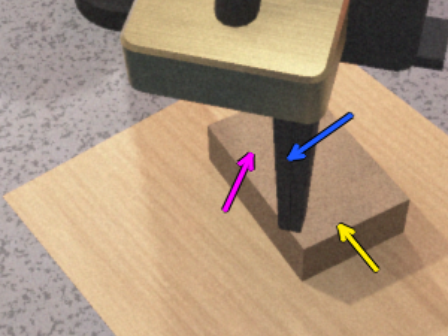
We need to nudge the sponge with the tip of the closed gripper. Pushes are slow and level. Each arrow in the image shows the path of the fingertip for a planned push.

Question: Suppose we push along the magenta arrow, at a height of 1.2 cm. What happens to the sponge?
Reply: It slides, and turns clockwise by about 25° (seen from above).
